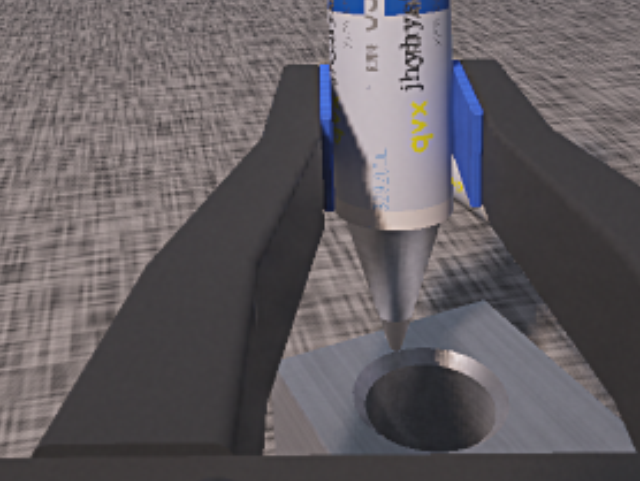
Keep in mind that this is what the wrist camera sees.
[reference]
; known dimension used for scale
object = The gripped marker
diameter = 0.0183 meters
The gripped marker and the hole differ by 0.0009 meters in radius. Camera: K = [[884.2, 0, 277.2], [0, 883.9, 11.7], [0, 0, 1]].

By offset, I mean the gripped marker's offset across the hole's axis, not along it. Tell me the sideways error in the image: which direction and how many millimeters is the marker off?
Left, 5.3 mm
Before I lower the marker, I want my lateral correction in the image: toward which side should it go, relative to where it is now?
The right.
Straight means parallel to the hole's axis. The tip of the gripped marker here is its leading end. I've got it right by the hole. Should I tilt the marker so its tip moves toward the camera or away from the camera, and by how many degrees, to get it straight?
Tip away from the camera, 6°
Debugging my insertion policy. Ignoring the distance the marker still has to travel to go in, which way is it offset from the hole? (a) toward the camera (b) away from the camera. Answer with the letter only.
b
